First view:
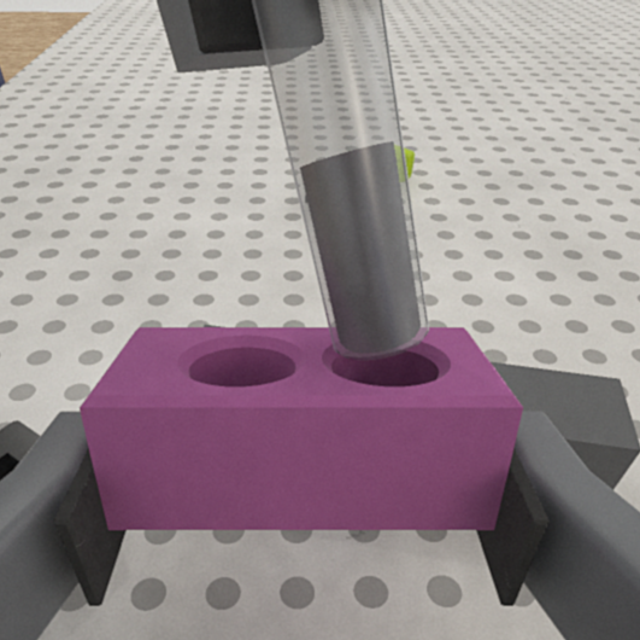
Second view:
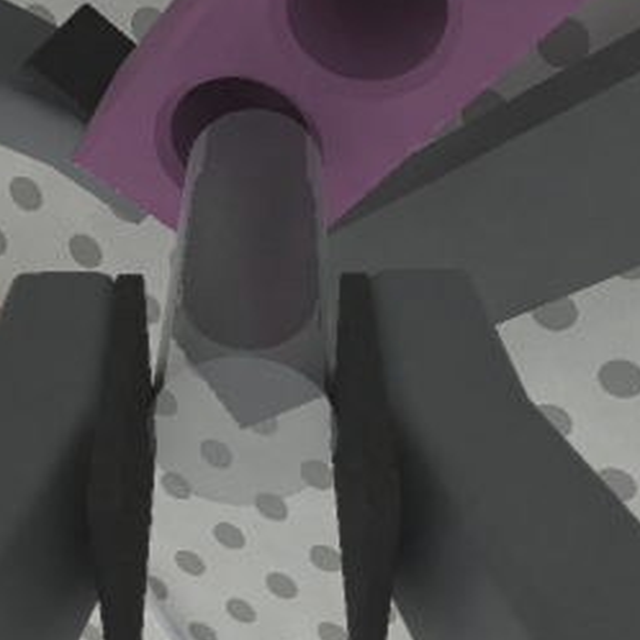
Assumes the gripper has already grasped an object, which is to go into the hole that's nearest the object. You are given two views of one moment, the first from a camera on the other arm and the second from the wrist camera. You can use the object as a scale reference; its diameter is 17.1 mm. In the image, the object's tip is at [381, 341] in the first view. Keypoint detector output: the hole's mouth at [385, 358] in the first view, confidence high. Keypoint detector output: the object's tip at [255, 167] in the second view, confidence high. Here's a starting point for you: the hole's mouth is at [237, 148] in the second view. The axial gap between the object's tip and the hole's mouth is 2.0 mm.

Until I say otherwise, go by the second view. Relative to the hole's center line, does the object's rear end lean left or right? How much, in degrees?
Right, 7°

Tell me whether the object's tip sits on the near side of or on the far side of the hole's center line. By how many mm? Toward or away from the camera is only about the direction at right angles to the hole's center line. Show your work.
The second view: tip at [255, 167], hole at [237, 148]
The first view: tip at [381, 341], hole at [385, 358]
Let g be the gap along the axis, d the offset away from the second view's camera, and s the offset to the right in the second view
s ≈ 2.9 mm
In the second view it looks 1.6 mm out along the axis: 0.6 g + 0.8 d - 0.01 s = 1.6
In the first view it looks 2.9 mm out along the axis: 0.92 g + 0.2 d + 0.34 s = 2.9
Solving: g = 2.0 mm, d = 0.6 mm
Final answer: Far side, 0.6 mm

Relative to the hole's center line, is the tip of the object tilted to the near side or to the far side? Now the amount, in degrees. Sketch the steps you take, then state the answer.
Tip at [255, 167]
50 mm back along its center line: [243, 406]
If it were straight, that would be at [153, 465]
The difference has a component of 72.0 px to the near side
At about 6.64 px/mm, that's 72.0 / 6.64 = 10.8 mm
Its rear end leans asin(10.8 / 50) = 12° that way, so its tip points to the far side
Final answer: Far side, 12°

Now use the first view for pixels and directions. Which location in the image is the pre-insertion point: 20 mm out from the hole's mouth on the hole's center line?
[395, 240]

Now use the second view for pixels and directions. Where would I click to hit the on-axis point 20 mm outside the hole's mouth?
[202, 245]

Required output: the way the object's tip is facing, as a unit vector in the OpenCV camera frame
[0.03, -0.55, 0.83]

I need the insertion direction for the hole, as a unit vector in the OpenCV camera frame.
[0.21, -0.68, 0.71]

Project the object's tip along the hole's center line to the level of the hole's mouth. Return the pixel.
[258, 158]

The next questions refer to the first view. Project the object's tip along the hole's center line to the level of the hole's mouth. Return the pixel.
[380, 352]

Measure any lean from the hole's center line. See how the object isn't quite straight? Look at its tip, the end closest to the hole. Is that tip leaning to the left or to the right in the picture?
Right

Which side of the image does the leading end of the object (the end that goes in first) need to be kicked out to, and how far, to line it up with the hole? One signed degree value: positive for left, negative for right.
14°
